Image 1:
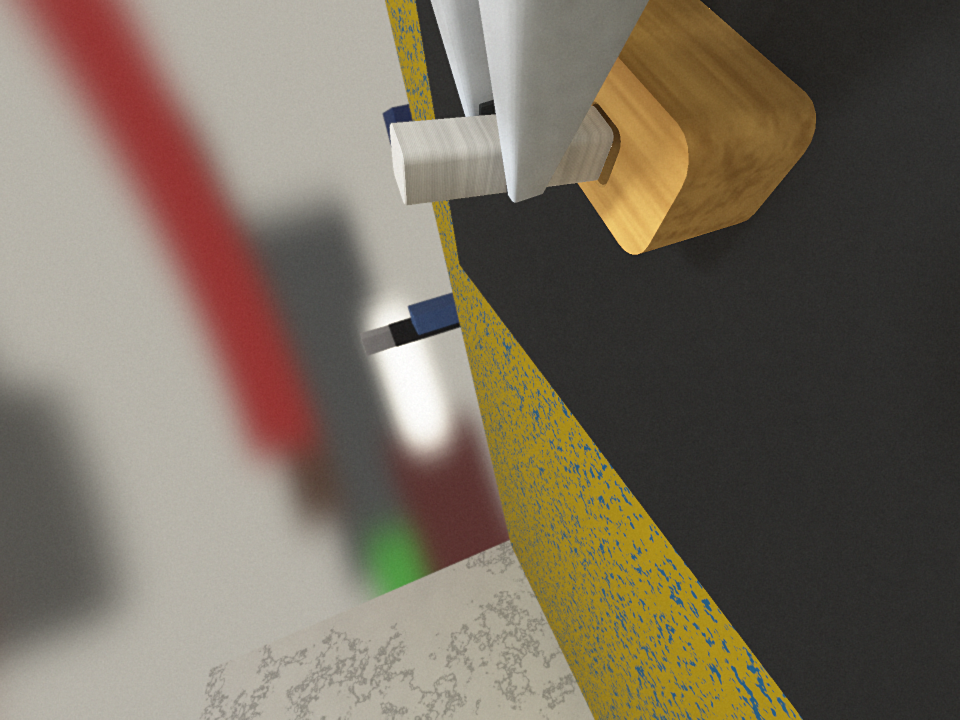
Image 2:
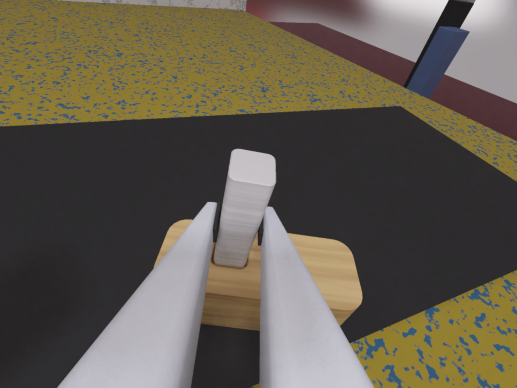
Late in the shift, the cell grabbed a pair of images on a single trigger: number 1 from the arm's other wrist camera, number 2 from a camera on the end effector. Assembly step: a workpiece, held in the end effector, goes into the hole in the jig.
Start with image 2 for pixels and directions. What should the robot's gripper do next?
Swing the workpiece's tail end 4° left and 5° farther from the camera, pivoting on its leading end. Turn it 3° clockwise, as seen from its tail end. Shift the workpiece 1 mm farther from the camera. Then slide it straight in.
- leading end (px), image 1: [595, 144]
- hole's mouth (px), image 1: [597, 146]
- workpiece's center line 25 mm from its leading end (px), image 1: [508, 153]
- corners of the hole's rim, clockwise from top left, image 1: [591, 98], [622, 137], [602, 190], [576, 153]
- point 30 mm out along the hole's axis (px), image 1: [494, 171]
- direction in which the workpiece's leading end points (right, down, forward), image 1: [0.95, -0.22, 0.23]
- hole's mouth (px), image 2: [230, 251]
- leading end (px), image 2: [230, 251]
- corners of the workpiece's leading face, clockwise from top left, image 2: [217, 236], [247, 240], [245, 268], [212, 264]
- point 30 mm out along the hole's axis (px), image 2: [236, 206]
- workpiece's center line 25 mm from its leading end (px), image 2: [239, 219]
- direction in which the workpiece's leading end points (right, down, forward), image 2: [-0.20, 0.65, 0.74]
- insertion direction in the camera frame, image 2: [-0.14, 0.71, 0.69]
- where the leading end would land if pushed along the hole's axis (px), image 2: [230, 252]
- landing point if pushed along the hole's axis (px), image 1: [598, 143]
